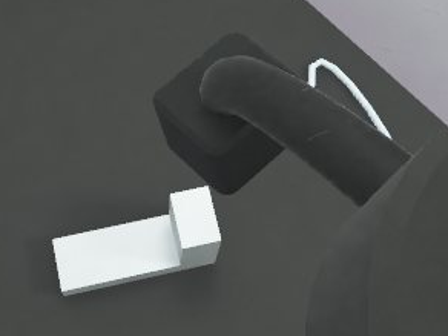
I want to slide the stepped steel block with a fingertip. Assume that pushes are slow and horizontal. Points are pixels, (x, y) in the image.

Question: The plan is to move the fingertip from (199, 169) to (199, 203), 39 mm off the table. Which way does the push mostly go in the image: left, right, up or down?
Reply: down

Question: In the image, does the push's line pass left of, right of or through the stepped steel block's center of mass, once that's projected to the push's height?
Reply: Right of it

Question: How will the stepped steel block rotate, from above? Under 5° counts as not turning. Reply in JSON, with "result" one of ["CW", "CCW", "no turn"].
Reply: {"result": "CW"}
